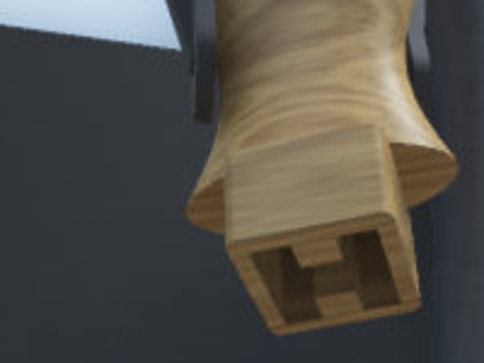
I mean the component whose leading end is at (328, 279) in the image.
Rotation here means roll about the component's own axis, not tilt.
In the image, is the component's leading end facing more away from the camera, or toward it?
Toward
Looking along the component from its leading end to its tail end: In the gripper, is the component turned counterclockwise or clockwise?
Counterclockwise
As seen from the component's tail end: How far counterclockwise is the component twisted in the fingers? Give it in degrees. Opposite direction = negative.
-24
